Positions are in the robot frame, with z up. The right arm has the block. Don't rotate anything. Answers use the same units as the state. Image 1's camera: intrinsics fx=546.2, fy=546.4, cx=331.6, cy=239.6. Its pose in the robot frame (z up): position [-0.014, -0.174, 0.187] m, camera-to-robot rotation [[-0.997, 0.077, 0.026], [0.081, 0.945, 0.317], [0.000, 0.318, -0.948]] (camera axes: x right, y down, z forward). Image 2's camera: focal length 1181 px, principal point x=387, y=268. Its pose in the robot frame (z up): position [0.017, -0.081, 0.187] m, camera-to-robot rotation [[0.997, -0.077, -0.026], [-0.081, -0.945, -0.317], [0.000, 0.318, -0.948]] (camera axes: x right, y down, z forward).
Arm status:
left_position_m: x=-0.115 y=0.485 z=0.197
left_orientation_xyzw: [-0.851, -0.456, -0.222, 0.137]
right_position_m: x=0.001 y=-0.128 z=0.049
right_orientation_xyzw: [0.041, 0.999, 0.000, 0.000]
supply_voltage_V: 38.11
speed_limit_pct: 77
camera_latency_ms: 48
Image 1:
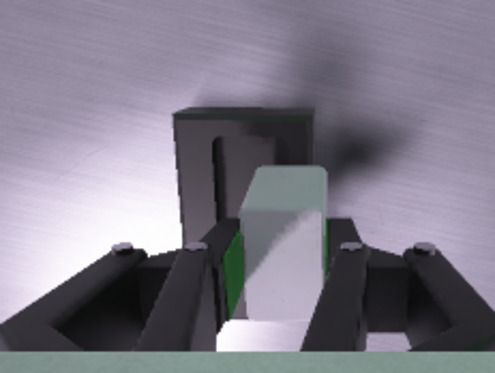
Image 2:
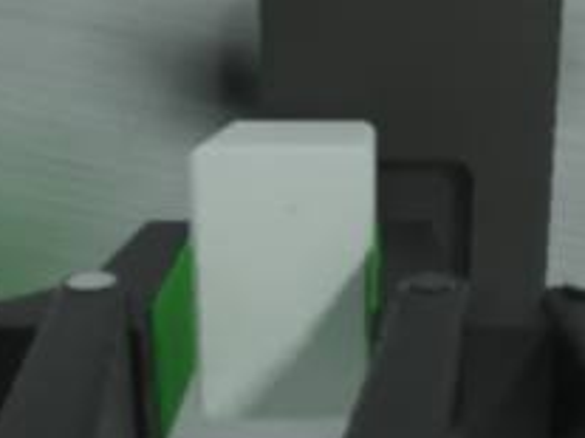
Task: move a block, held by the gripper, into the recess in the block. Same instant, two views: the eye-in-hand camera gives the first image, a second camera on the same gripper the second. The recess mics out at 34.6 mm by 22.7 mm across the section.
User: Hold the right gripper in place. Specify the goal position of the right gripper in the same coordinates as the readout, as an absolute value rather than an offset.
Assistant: x=0.001 y=-0.128 z=0.049
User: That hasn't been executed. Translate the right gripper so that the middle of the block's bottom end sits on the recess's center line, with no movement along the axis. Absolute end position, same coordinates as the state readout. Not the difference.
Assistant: x=0.013 y=-0.136 z=0.049
